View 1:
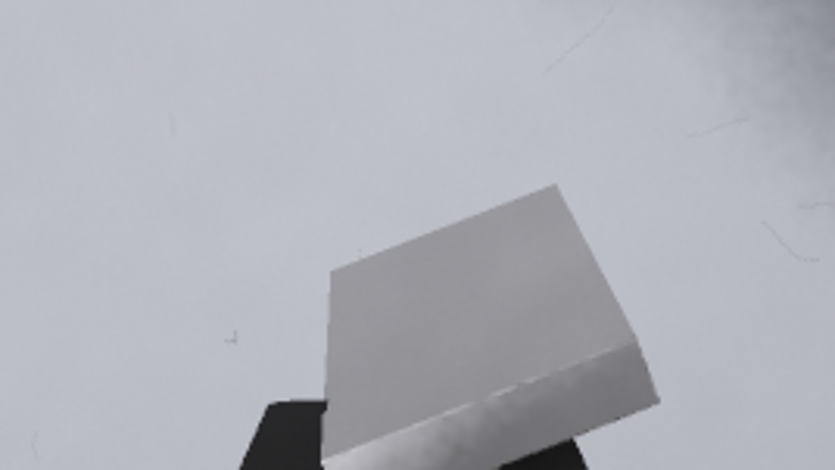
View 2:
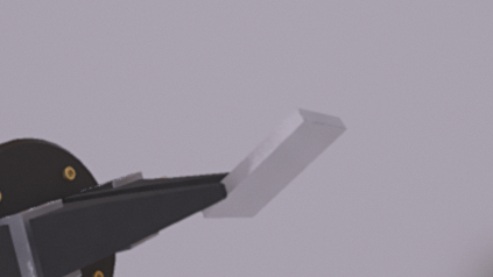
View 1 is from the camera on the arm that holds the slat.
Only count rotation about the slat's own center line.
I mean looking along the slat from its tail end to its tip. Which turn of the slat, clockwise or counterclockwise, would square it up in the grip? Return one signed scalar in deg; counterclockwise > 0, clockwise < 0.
-19.7

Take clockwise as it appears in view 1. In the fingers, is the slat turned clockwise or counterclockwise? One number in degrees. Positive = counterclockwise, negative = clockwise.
19.7

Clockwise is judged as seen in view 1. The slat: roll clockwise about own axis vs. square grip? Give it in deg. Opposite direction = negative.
-19.7
